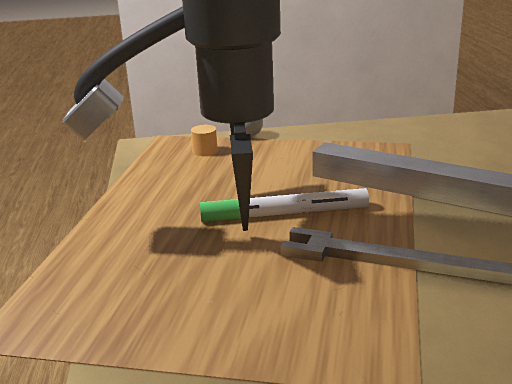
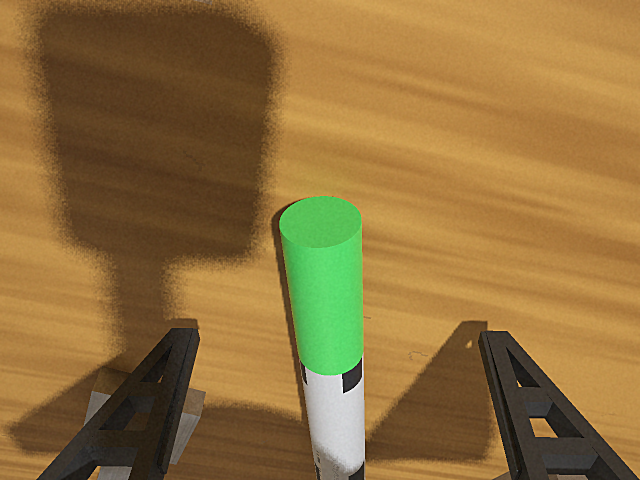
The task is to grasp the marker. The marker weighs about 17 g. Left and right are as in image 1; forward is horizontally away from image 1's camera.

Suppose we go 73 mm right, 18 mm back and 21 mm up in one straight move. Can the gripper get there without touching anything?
Yes.
